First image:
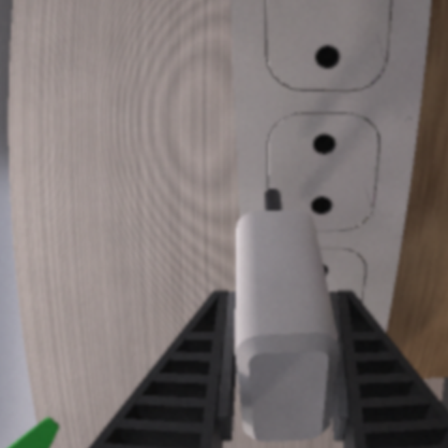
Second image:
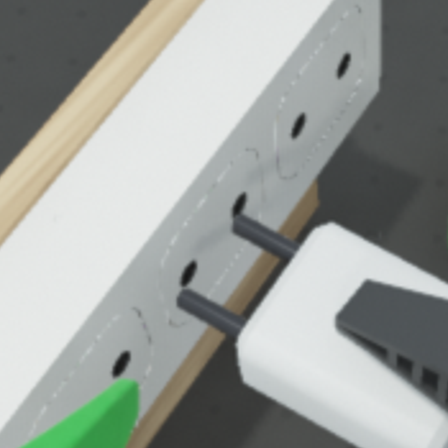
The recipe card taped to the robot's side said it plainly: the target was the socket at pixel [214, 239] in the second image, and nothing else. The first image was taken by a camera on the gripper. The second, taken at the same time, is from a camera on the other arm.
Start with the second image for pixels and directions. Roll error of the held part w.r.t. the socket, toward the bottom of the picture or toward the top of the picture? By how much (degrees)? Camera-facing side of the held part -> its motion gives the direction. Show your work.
Across its tip, its midline runs from (174, 304) to (241, 214)
Matched to the socket, that would run from (174, 304) to (241, 214)
So it's rolled about 0°
Answer: 0 degrees

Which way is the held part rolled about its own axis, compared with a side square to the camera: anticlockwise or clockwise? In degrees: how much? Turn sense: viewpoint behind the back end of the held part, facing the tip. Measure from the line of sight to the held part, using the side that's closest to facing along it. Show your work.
Across its tip, its midline runs from (174, 304) to (241, 214)
Square to the camera, that would run from (180, 312) to (237, 204)
So it's rolled about 24° clockwise
Answer: 24 degrees clockwise

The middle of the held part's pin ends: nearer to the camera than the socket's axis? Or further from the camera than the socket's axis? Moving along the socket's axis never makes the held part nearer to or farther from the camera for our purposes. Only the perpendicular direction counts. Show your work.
The second image: tip at (208, 258), socket at (214, 239)
The first image: tip at (272, 224), socket at (323, 175)
Let g be the gap along the axis, d the offset away from the second image's camera, and s the offset downward in the second image
s ≈ 3.9 mm
In the second image it looks 0.7 mm out along the axis: 0.92 g + 0.39 d = 0.7
In the first image it looks -14.9 mm across the axis (right is positive): 0.96 d + 0.29 s = -14.9
Solving: g = 7.8 mm, d = -16.7 mm
Answer: Nearer

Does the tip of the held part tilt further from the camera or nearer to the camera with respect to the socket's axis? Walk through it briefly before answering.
Tip at (208, 258)
20 mm back along its center line: (298, 308)
If it were straight, that would be at (298, 304)
The difference has a component of 1.9 px further from the camera
At about 1.63 px/mm, that's 1.9 / 1.63 = 1.2 mm
Its back end leans asin(1.2 / 20) = 3° that way, so its tip points nearer to the camera
Answer: Nearer
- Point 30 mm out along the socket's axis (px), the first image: (331, 243)
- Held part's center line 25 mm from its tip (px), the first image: (278, 287)
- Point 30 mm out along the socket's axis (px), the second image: (339, 303)
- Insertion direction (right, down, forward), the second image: [-0.87, -0.46, 0.20]
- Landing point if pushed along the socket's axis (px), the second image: (175, 241)
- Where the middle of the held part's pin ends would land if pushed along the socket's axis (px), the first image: (273, 208)
